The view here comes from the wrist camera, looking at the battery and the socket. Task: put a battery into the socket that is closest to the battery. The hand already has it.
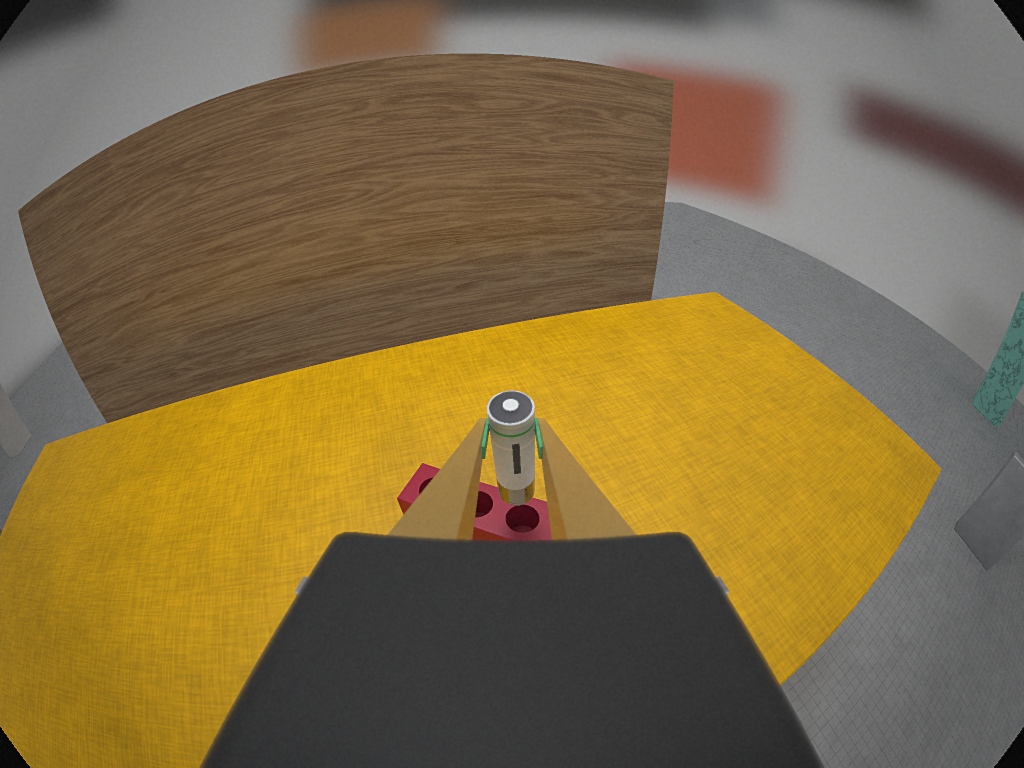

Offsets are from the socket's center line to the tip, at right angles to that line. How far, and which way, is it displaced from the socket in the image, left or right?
4 mm left
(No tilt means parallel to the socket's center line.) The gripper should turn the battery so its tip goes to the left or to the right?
So the tip goes to the left.
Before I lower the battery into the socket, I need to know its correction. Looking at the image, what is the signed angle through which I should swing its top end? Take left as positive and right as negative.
-2°
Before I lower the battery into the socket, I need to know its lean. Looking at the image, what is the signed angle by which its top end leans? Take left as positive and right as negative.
2°
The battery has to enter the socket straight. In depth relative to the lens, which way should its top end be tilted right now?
Away from the lens
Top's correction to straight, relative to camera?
6° away from the camera.
